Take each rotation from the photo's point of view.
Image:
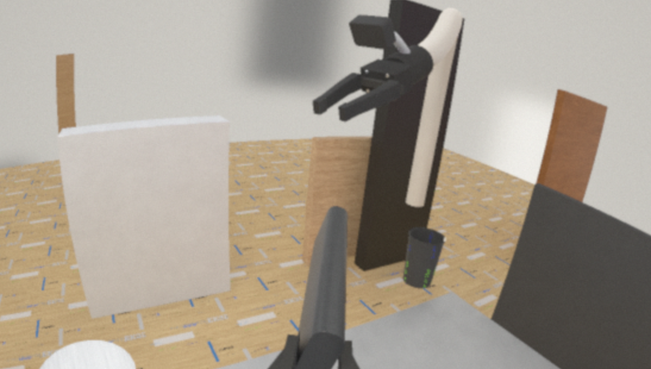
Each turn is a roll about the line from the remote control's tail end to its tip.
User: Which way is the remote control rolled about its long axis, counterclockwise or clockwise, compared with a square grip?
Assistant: clockwise

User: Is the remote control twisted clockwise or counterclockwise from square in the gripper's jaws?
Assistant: clockwise
